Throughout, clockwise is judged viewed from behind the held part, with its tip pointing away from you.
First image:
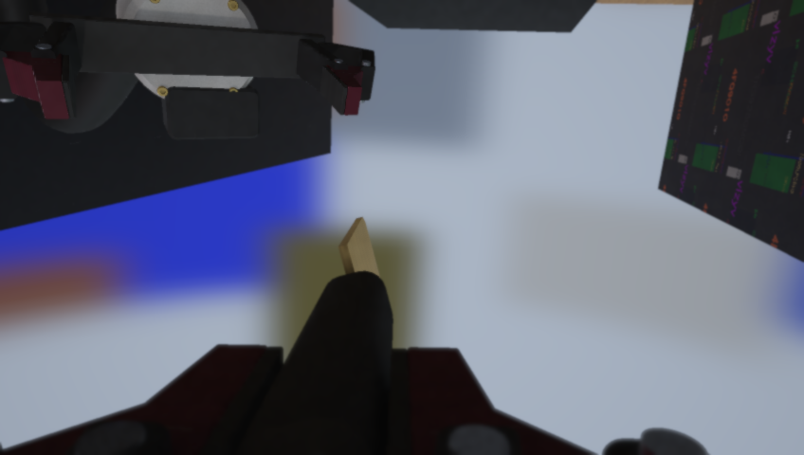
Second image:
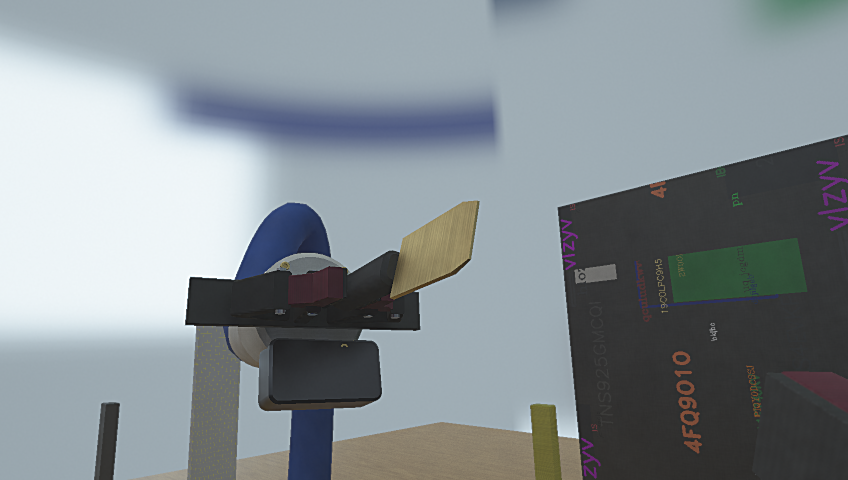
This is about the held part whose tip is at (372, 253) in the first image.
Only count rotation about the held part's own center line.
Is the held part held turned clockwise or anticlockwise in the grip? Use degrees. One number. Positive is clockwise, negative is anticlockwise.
-15

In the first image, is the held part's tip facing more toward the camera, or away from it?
away

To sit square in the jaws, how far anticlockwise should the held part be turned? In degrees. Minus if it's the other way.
-15
